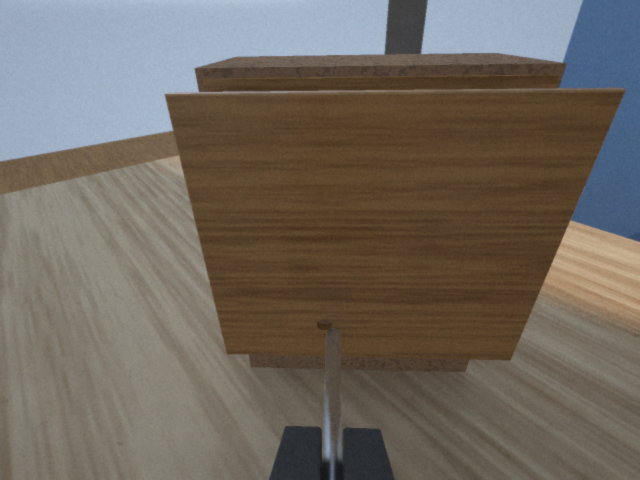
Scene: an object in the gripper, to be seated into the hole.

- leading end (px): (333, 330)
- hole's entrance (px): (324, 324)
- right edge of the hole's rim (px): (332, 324)
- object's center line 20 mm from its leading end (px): (332, 387)
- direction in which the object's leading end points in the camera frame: [0.04, -0.53, 0.85]
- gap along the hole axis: 0.1 mm
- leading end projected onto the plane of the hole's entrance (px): (333, 329)

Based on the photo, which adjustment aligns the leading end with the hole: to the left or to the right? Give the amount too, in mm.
left, 2.7 mm

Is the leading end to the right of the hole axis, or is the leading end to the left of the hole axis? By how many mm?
right, 2.7 mm

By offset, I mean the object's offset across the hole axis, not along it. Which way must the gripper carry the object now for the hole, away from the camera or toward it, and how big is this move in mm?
Toward the camera, 2.1 mm.
